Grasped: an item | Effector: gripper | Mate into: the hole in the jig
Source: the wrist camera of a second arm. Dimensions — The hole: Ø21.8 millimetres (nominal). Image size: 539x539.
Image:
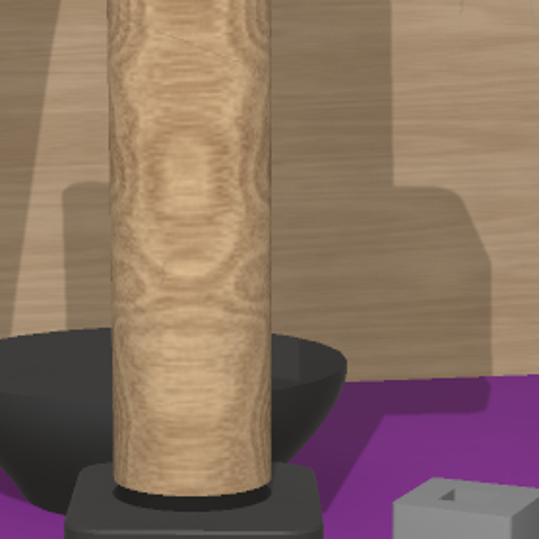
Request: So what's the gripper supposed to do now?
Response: It's lined up and straight, so slide it straight in.
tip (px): (192, 476)
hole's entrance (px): (191, 491)
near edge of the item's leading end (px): (192, 496)
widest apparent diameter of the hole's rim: 159 px
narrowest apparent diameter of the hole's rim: 39 px
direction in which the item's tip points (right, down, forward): [0.03, 0.98, 0.20]
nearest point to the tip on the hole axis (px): (191, 476)
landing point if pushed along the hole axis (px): (192, 492)
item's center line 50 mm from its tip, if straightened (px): (189, 109)
